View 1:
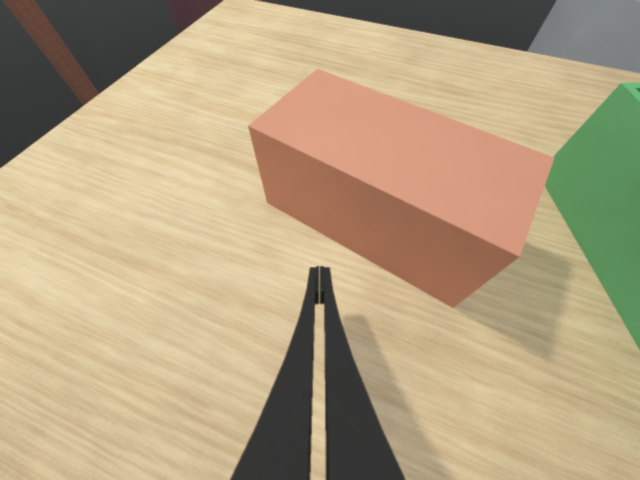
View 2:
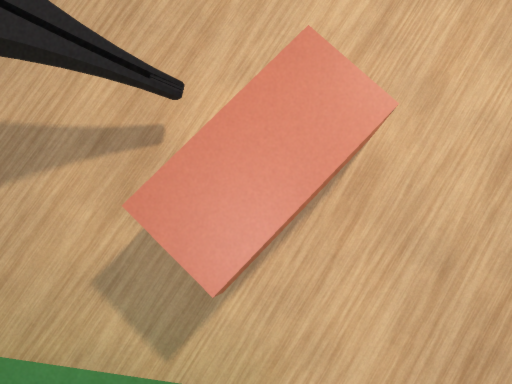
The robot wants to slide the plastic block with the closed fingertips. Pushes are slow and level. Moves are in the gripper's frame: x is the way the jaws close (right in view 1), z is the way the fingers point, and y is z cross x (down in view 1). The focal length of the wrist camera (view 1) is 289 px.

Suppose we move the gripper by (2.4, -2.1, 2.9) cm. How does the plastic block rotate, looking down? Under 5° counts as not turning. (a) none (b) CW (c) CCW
a

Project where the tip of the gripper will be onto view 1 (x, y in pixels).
(372, 200)

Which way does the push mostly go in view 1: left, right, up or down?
up

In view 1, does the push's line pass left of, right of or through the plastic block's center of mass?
Through it

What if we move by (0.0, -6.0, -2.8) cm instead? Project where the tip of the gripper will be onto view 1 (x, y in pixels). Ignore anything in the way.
(321, 98)

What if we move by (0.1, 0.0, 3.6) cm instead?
(322, 236)

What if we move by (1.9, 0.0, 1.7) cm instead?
(362, 253)

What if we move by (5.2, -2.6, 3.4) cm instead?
(432, 188)
